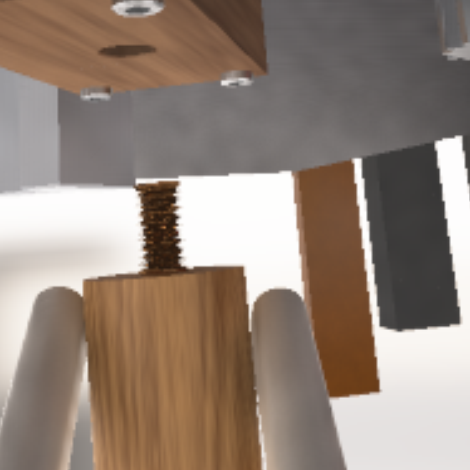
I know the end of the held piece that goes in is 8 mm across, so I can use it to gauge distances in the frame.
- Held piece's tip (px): (157, 183)
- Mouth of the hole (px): (127, 51)
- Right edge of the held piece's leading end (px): (180, 181)
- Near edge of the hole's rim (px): (126, 45)
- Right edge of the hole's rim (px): (155, 50)
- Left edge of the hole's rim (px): (99, 53)
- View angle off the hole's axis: 77.3°
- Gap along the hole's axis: 21.8 mm
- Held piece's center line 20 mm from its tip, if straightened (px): (164, 315)
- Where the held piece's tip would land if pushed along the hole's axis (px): (150, 50)

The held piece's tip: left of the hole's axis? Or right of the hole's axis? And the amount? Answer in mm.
3.8 mm right

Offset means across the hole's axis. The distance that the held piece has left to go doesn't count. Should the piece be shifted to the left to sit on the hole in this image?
Yes

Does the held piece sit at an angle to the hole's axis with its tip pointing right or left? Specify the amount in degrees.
1.3° left
